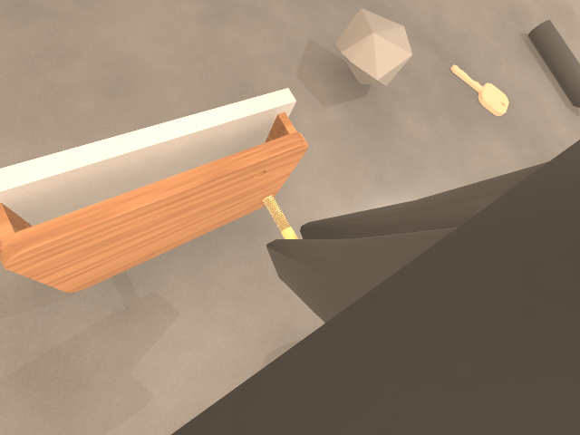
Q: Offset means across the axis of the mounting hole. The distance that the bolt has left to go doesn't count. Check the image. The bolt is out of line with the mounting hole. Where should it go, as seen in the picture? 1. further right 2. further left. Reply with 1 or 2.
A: 1

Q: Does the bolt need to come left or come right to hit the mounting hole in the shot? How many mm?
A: Right, 2 mm

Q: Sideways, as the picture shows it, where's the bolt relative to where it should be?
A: Too far left
